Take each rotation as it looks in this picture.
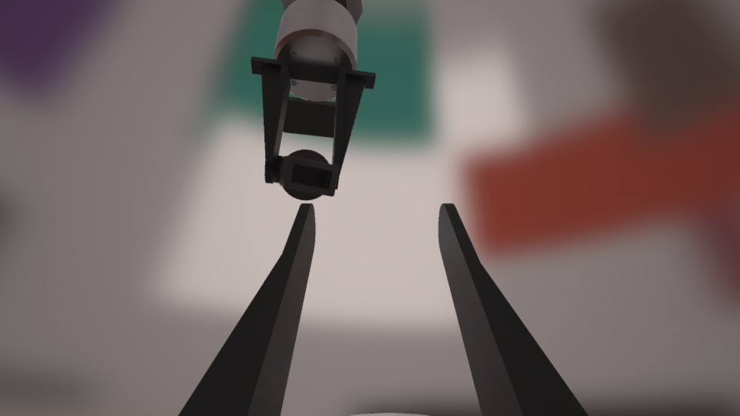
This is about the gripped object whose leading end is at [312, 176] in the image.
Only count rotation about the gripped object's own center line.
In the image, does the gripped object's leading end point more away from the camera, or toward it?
toward

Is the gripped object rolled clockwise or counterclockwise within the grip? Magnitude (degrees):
clockwise, 5.9°
